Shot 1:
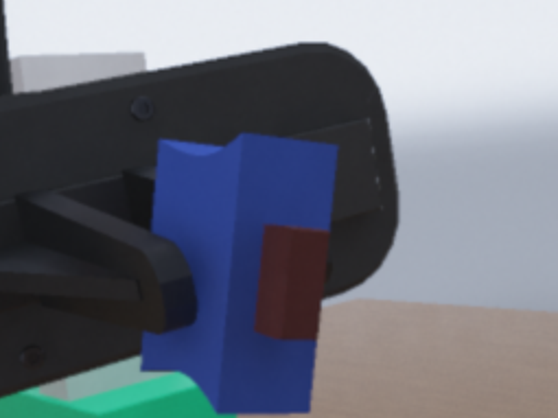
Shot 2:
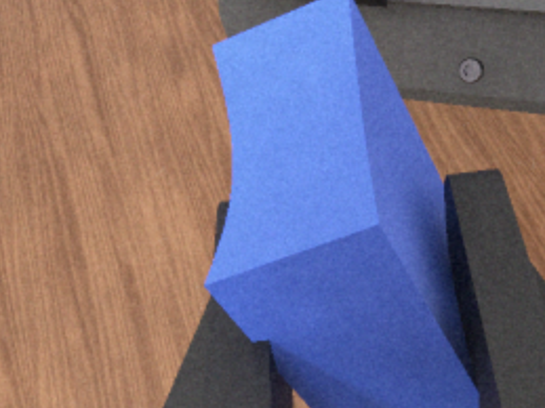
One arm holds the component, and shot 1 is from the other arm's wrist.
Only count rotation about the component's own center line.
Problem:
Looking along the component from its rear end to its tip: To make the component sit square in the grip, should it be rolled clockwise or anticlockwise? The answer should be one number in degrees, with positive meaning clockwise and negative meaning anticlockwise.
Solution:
+17.9

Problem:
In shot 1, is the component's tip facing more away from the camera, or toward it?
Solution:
Toward
